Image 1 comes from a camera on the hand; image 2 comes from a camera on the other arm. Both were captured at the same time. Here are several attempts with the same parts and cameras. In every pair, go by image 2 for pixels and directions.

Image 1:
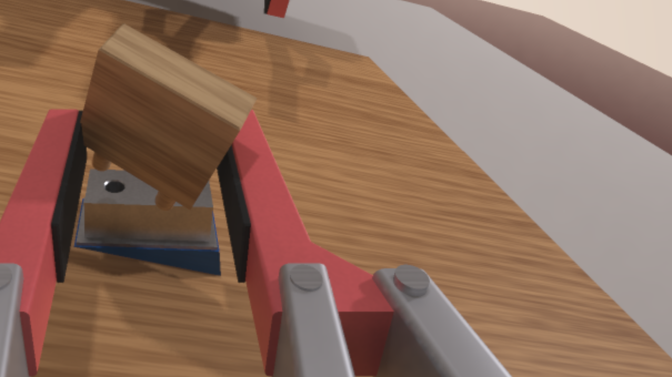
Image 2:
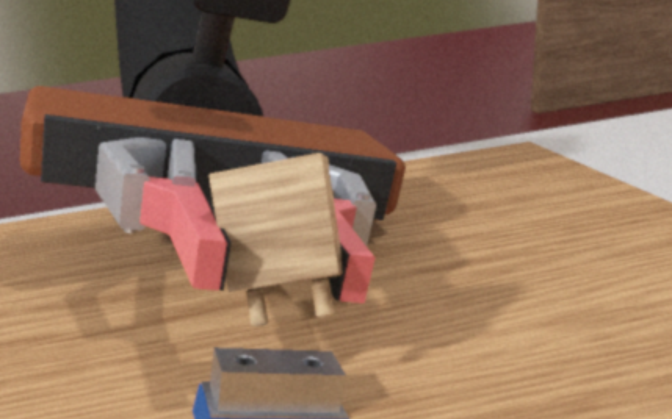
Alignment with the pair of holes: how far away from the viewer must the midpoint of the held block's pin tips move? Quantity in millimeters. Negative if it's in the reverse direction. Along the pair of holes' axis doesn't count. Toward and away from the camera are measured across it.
-10.1

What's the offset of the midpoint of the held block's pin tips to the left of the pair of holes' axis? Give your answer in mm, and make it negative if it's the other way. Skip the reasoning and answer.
-1.9

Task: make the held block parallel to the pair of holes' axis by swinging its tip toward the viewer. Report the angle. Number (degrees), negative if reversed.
-19

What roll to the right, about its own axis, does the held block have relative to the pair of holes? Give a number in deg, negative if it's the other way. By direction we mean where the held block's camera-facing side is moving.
-25

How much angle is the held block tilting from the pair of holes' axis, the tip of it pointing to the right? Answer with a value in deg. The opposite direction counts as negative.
17

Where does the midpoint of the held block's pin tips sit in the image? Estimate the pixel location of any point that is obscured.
(292, 321)

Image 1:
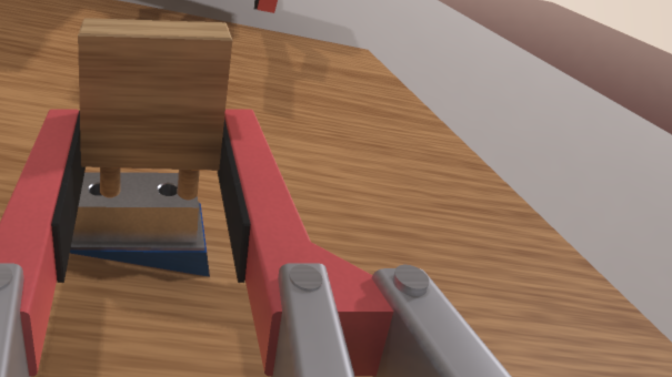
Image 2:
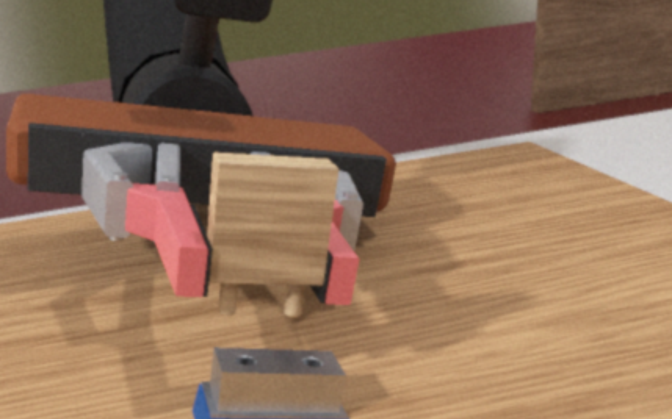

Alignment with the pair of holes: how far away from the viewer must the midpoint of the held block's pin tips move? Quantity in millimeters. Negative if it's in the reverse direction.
-11.3

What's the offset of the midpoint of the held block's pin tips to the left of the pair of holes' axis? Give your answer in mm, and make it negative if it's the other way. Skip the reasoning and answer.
7.1

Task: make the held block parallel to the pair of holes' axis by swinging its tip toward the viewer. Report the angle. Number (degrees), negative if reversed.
0

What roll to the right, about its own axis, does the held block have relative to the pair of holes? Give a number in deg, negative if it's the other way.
0

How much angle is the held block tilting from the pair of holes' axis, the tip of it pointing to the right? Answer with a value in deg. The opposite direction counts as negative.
1

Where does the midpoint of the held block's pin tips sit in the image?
(259, 314)

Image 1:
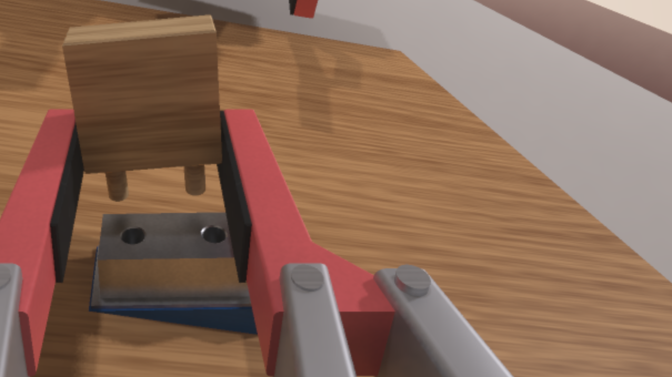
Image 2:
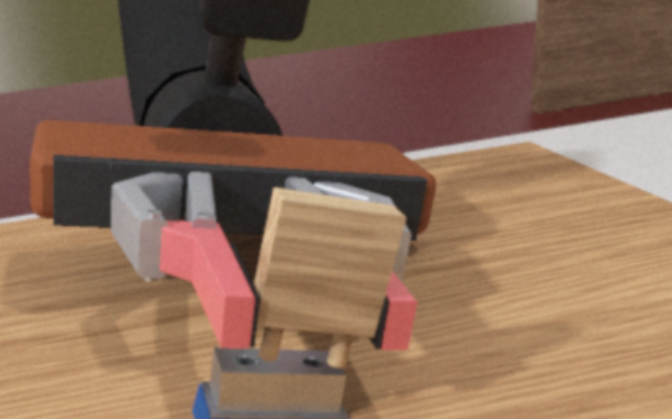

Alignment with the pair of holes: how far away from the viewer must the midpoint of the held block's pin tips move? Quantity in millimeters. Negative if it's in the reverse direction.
7.9

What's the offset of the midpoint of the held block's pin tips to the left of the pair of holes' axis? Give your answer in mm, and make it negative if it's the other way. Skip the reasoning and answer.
-6.0

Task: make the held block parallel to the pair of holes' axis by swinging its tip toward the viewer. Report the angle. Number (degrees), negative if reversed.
-1

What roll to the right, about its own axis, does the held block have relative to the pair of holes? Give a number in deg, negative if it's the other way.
0

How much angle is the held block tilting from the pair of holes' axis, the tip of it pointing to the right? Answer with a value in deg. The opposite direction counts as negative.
-4

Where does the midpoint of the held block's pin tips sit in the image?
(302, 361)

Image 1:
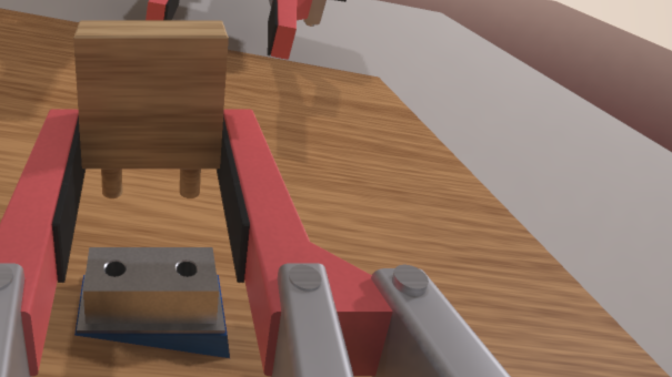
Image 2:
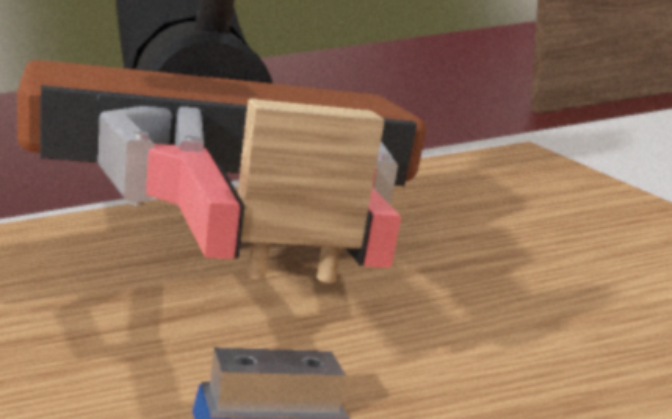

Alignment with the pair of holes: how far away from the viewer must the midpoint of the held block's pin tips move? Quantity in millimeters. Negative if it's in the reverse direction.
0.0

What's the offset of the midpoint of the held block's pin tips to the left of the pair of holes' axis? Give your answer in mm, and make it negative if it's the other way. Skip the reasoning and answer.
0.0

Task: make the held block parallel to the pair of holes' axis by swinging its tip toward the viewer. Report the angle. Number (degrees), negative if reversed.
0

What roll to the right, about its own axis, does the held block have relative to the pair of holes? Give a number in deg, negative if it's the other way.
0

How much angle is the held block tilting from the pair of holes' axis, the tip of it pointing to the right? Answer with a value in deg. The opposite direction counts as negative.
0

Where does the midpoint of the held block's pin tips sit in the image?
(291, 278)

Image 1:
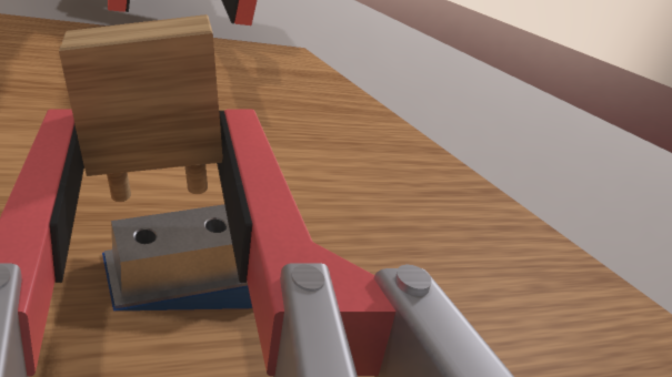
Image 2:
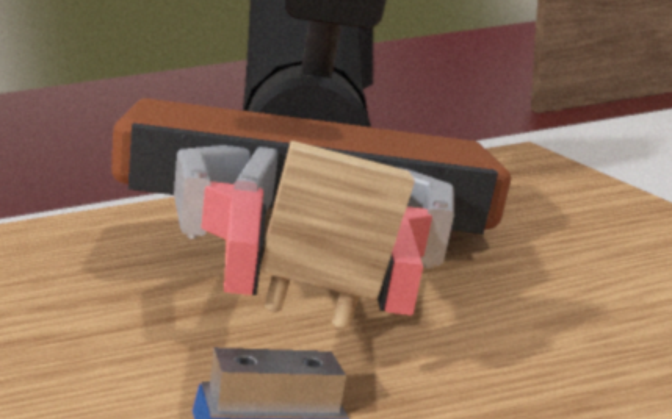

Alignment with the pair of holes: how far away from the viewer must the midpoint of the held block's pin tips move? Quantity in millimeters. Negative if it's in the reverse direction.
-2.0

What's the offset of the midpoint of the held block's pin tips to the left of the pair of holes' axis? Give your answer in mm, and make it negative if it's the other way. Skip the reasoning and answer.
-5.4

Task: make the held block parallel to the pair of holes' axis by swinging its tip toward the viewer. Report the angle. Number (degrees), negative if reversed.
-3

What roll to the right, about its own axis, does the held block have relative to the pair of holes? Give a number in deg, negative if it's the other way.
-12

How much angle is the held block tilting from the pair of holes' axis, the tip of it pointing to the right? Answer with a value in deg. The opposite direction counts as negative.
-7

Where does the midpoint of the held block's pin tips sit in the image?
(306, 317)
